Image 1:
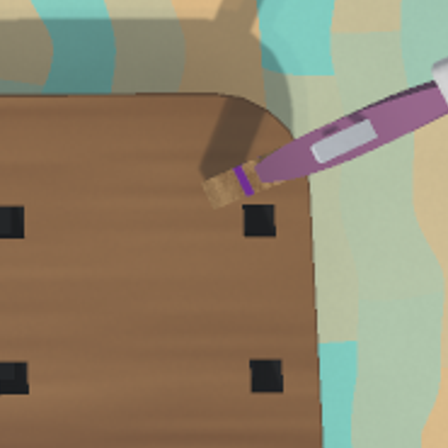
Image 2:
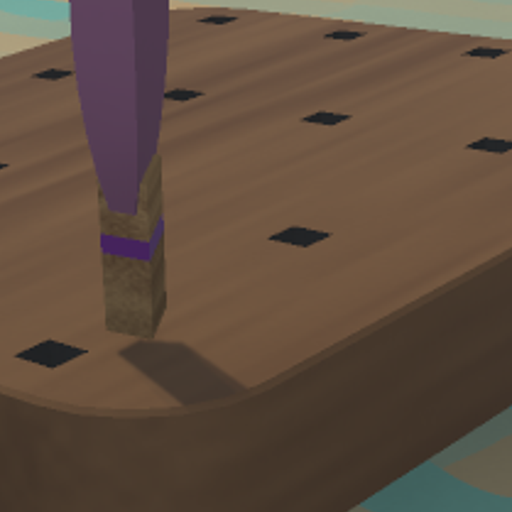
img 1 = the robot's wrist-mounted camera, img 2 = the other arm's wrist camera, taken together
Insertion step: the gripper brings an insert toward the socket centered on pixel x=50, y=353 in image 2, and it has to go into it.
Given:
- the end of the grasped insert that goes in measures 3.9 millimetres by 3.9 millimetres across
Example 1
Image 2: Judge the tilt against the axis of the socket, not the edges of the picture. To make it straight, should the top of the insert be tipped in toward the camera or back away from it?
It should be tipped 21 degrees back away from the camera.

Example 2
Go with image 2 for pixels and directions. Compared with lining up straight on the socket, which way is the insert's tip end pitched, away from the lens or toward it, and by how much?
Away from the lens, 21°

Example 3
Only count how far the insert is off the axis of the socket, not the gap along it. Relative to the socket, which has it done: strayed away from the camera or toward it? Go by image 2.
away

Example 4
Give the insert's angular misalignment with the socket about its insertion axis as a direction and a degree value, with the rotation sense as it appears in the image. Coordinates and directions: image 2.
anticlockwise 22 deg

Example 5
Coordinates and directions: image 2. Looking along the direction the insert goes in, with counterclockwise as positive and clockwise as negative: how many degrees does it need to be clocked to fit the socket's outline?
-22°

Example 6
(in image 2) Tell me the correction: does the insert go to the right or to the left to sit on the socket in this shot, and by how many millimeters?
To the left, 7.0 millimeters
